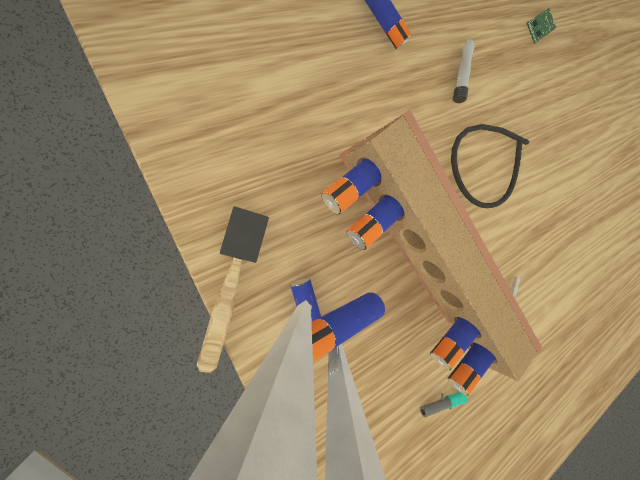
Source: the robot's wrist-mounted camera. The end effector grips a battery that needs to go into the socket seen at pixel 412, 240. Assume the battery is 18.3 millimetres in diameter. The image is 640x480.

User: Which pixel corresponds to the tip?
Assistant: (373, 305)
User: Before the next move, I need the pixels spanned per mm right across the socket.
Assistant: 1.4
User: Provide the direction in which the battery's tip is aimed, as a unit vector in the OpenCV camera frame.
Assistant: [0.71, -0.18, 0.68]
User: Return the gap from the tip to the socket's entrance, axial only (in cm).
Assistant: 5.66
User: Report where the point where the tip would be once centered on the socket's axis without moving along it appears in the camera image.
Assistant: (360, 292)
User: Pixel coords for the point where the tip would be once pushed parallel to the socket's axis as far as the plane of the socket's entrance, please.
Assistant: (425, 251)
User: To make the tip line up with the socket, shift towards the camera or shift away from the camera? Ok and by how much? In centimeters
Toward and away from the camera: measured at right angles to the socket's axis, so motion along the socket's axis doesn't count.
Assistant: 0.08 cm away
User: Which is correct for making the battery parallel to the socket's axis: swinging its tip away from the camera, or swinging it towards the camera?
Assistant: towards
